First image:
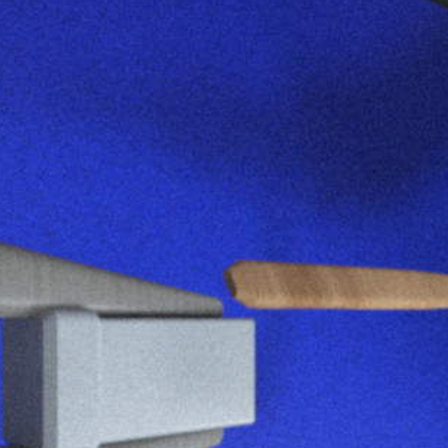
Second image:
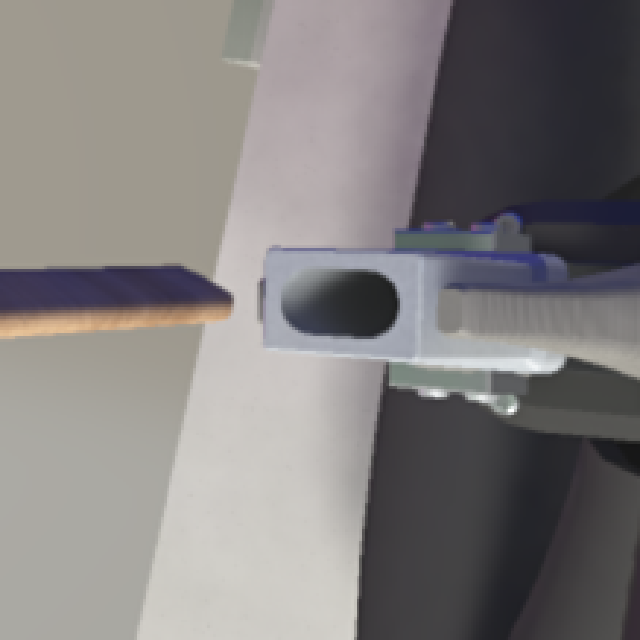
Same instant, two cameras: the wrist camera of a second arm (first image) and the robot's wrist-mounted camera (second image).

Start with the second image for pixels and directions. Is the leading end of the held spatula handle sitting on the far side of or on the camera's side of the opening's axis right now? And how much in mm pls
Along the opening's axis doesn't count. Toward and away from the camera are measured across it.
far side, 17.3 mm
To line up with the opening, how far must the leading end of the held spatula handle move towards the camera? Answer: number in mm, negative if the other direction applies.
17.3
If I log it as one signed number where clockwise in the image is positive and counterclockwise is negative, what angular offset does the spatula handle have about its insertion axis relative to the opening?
29°
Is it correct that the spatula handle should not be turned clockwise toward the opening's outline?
Yes
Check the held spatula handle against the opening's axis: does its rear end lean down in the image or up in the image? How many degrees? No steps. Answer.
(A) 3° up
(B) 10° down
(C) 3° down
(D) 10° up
C
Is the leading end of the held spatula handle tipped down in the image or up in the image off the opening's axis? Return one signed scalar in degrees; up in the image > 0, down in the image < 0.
3
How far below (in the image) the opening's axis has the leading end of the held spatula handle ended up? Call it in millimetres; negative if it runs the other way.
-0.5
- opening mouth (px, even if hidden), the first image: [230, 369]
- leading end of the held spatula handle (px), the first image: [229, 283]
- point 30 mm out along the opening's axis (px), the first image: [325, 363]
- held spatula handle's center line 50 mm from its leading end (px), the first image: [385, 288]
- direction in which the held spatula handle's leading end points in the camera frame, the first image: [-0.79, 0.00, -0.61]
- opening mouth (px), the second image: [338, 302]
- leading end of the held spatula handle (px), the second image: [213, 292]
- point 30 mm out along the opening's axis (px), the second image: [219, 296]
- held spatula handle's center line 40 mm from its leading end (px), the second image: [41, 300]
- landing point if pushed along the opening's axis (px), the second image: [214, 292]
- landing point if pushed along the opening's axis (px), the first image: [228, 283]
